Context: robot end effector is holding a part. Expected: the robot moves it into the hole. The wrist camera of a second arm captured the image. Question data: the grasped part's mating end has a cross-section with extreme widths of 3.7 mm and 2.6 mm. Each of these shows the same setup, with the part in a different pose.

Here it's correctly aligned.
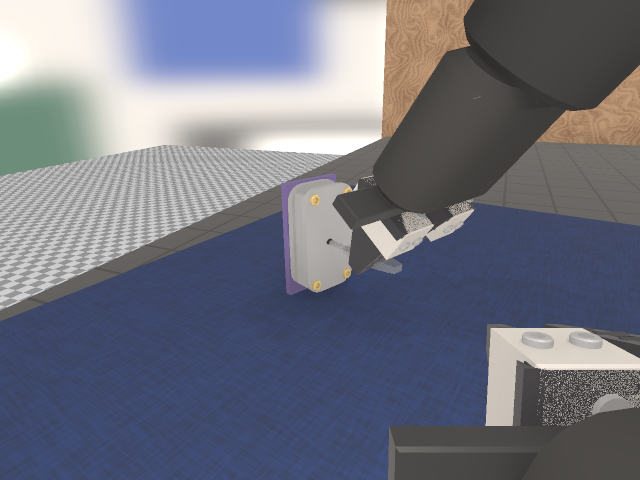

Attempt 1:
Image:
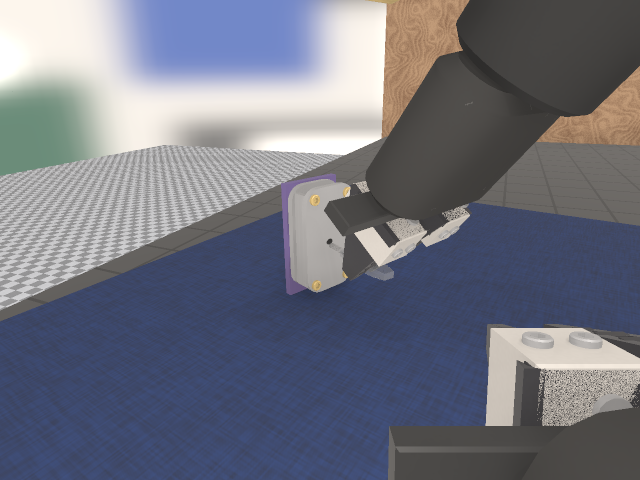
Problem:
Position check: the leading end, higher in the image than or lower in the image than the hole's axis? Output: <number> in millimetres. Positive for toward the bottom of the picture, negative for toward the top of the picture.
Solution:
1.5
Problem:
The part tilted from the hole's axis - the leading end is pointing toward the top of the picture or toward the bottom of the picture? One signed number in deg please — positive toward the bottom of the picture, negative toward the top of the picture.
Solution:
-4
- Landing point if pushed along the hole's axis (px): x=329, y=244
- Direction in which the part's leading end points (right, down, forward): [-0.54, -0.29, 0.79]

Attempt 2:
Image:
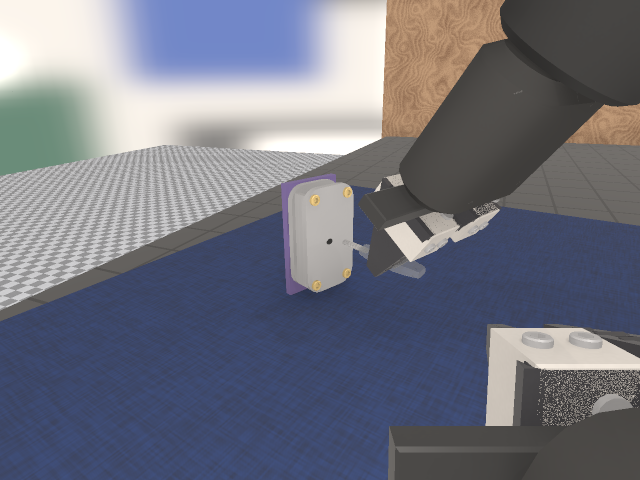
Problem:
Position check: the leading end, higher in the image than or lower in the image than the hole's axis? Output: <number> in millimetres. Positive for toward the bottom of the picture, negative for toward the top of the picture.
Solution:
-2.9
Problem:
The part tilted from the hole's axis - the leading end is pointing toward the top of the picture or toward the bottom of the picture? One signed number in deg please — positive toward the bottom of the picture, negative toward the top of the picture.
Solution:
-1
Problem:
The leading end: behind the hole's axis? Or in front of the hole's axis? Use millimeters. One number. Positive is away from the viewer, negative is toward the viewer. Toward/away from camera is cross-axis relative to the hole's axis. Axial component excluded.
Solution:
-1.7
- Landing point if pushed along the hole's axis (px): x=329, y=235
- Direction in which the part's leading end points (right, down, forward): [-0.73, -0.31, 0.61]
